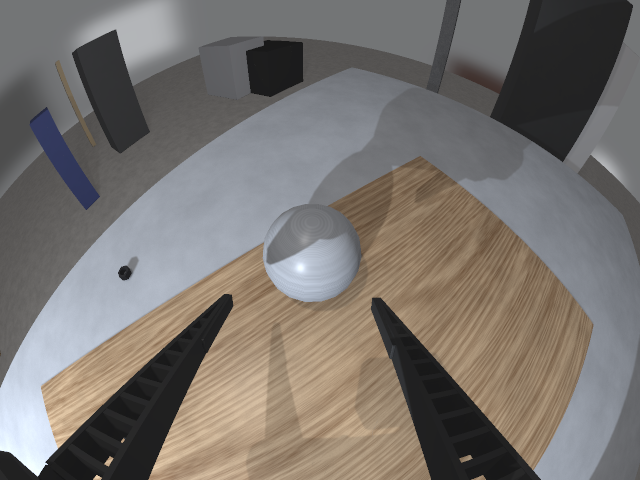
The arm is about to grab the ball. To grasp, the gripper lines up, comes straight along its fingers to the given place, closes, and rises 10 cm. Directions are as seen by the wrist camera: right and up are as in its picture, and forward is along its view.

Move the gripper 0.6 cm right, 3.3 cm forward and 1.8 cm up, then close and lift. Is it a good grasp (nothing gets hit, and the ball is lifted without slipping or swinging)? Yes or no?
No
